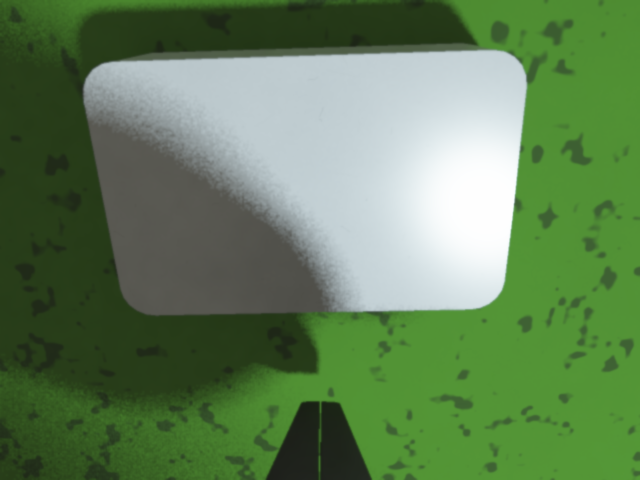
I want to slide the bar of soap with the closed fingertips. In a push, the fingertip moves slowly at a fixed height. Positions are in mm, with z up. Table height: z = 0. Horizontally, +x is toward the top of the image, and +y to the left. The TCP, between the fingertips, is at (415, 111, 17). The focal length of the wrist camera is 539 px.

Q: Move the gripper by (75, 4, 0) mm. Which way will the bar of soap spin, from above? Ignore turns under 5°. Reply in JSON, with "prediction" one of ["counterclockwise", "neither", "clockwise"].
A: {"prediction": "neither"}

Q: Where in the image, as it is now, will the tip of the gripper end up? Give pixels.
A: (305, 147)
